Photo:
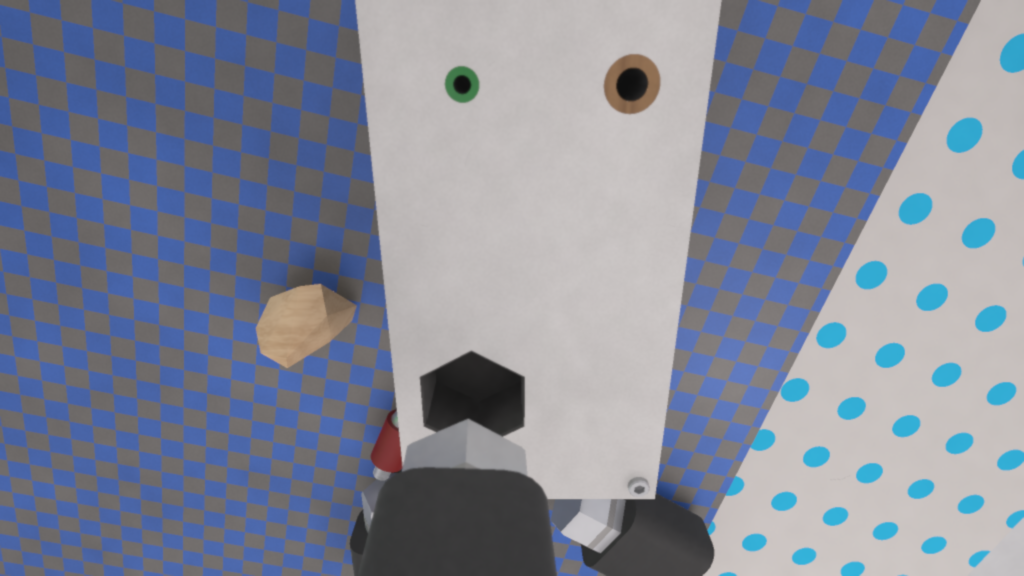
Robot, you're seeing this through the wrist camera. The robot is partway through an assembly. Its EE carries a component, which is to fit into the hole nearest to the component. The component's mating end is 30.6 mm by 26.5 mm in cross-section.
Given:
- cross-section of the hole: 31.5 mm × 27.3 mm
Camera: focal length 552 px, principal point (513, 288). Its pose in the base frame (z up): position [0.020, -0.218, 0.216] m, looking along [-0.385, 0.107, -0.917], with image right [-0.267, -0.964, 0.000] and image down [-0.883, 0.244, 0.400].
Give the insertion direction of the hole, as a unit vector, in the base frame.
[0.00, 0.00, -1.00]

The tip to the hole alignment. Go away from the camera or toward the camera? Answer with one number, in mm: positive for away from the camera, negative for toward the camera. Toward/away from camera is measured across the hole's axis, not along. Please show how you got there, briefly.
Tip at (465, 470), hole at (473, 402)
Gap along the axis ≈ 26.9 mm
Pushed straight in, it lands at (473, 402)
Its miss has a component of 0.0 px toward the camera
Scale that way ≈ 3.01 px/mm
Offset = 0.0 / 3.01 = 0.0 mm
=> 0.0

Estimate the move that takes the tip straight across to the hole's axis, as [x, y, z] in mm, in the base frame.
[0.0, 0.0, 0.0]

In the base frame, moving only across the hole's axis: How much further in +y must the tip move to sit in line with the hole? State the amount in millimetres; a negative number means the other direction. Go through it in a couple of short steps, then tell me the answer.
Move right ≈ 0.0 mm, along [-0.38, -0.92, 0.00]
Move away from the camera ≈ 0.0 mm, along [-0.92, 0.38, 0.00]
y: 0.0 × -0.92 + 0.0 × 0.38 = 0.0 mm
=> 0.0

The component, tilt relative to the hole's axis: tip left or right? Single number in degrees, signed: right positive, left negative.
-2

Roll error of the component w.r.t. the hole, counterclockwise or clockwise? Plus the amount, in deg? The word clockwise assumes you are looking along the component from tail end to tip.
clockwise, 4 deg

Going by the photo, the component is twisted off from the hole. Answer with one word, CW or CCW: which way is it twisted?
CW
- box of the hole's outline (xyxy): [422, 356, 522, 445]
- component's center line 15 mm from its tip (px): (462, 521)
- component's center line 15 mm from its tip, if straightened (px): (459, 521)
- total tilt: 2 deg
